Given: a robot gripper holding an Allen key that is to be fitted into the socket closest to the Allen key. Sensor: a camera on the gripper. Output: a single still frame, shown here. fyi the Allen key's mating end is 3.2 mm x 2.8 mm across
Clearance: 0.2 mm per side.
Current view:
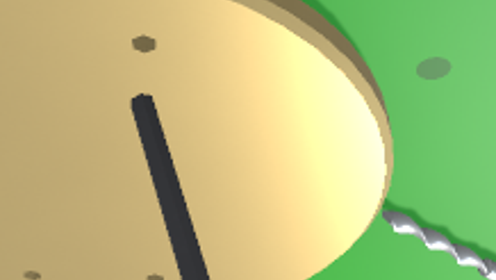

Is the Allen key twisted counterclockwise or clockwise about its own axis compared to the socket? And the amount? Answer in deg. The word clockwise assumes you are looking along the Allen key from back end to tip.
Unclear from this view: probably between 28° clockwise and 5° counterclockwise. A closer look or another angle would help.
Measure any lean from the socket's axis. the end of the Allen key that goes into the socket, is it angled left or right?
left
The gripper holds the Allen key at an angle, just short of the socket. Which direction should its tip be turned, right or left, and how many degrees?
Right, 17 degrees
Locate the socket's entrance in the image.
[144, 44]
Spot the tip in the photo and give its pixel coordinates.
[141, 100]
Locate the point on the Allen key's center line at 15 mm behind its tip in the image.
[170, 196]
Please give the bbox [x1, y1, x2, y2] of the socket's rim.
[132, 35, 156, 52]
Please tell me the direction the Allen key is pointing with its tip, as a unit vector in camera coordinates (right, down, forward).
[-0.27, -0.72, 0.64]
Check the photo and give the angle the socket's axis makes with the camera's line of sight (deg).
48
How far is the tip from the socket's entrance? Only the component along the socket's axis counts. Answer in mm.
10 mm
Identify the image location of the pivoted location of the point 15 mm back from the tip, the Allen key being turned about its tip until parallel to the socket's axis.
[132, 200]
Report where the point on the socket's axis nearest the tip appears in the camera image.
[139, 102]
